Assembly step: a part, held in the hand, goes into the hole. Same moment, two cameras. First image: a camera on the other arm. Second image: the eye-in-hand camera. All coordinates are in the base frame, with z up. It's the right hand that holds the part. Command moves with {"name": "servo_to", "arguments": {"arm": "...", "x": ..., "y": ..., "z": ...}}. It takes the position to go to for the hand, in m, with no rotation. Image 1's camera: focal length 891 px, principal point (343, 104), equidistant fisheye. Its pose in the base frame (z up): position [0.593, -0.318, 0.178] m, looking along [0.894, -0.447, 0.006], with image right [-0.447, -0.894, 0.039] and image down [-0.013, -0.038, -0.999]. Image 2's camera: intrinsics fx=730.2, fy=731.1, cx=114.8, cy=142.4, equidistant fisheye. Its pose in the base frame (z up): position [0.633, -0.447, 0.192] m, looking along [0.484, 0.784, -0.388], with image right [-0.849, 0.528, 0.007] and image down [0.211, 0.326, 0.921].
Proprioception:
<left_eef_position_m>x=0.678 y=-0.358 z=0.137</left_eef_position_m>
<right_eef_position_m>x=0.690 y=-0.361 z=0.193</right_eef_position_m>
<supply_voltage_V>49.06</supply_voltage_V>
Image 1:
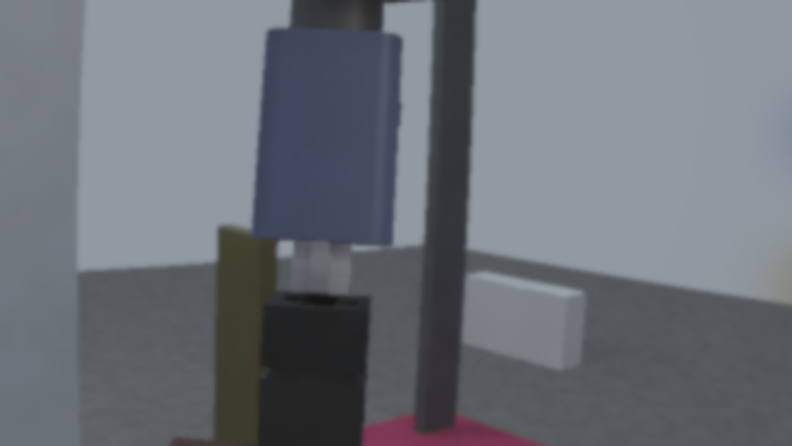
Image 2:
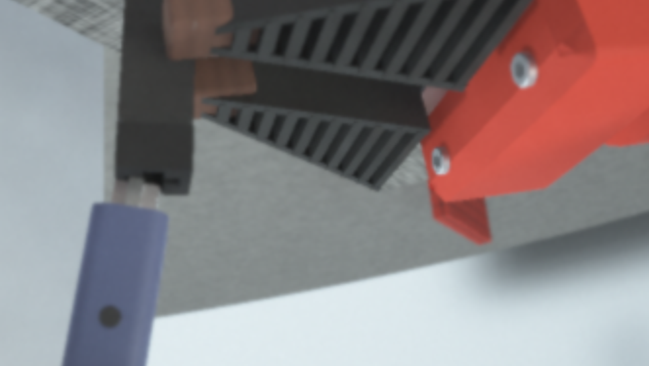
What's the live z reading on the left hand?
0.137
